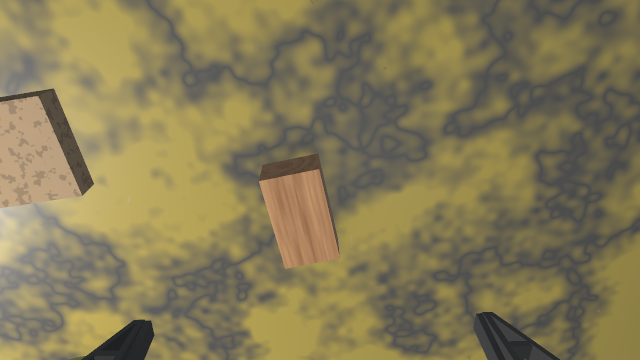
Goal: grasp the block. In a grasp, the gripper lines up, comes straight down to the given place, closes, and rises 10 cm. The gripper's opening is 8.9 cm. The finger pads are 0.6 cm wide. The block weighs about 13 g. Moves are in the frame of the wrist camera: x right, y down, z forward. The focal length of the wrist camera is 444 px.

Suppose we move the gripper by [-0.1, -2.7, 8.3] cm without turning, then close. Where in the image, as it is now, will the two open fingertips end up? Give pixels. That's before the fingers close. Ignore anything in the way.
[217, 209] and [409, 205]

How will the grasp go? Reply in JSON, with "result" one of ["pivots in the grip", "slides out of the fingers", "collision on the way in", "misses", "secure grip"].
{"result": "secure grip"}

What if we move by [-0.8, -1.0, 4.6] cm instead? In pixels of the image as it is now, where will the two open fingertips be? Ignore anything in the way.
[177, 259] and [411, 255]

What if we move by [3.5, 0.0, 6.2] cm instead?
[293, 277] and [505, 273]
